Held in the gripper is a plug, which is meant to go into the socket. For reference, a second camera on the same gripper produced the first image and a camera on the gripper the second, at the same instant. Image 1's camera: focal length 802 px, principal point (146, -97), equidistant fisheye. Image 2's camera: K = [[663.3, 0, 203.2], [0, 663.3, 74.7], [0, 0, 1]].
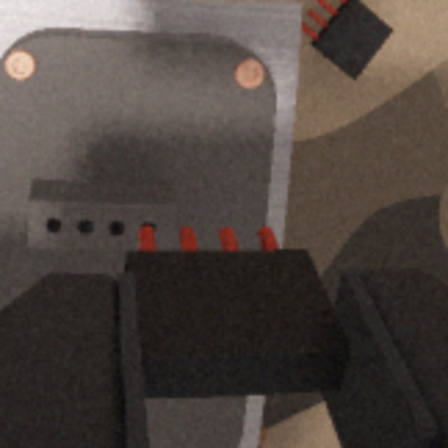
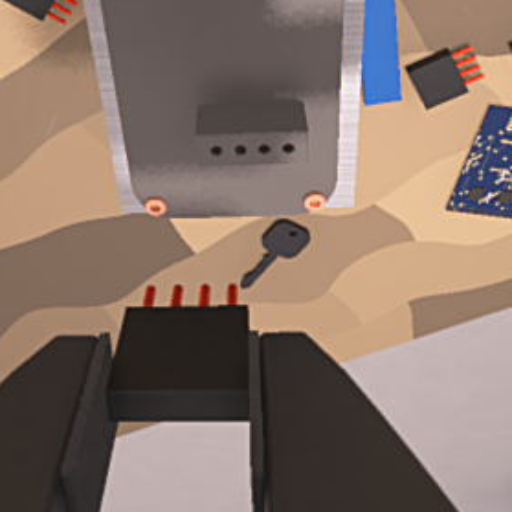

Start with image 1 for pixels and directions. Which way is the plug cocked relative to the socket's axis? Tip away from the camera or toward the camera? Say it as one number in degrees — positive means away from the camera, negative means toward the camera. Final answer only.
-10.8

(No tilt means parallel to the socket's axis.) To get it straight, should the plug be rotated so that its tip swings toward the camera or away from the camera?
Away from the camera

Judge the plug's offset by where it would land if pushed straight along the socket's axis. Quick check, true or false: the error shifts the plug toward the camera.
True

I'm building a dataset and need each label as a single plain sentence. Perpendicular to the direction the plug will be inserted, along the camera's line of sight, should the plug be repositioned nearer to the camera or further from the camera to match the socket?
It should be repositioned further from the camera.

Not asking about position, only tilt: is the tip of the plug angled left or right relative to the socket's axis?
right

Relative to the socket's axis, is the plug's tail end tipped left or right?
left

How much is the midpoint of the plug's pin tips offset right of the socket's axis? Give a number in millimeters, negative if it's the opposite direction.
14.4
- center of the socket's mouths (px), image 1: (101, 228)
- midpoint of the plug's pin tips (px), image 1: (206, 233)
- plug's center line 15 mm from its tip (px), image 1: (223, 304)
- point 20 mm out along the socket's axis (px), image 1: (104, 280)
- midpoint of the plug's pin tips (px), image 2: (191, 288)
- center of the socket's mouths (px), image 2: (252, 150)
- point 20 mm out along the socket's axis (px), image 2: (254, 216)
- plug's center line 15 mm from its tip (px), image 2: (185, 347)
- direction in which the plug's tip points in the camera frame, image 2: [0.05, -0.34, 0.94]
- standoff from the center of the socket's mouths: 27.4 mm
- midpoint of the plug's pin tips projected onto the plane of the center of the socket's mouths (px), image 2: (198, 190)
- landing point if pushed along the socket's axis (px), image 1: (181, 169)

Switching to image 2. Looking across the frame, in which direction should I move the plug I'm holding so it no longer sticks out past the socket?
To the right.
